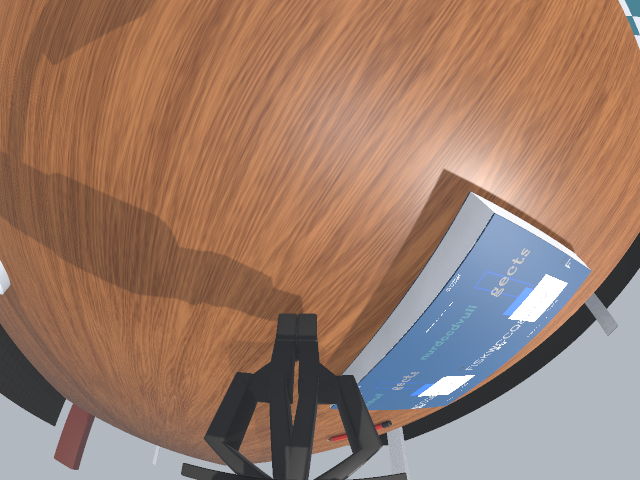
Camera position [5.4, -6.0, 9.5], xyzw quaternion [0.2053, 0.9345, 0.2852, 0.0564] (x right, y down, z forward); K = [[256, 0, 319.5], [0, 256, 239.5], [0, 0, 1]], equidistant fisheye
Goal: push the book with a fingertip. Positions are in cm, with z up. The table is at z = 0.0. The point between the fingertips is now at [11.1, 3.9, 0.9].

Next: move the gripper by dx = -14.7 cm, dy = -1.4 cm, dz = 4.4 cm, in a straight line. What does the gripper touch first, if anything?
Nothing
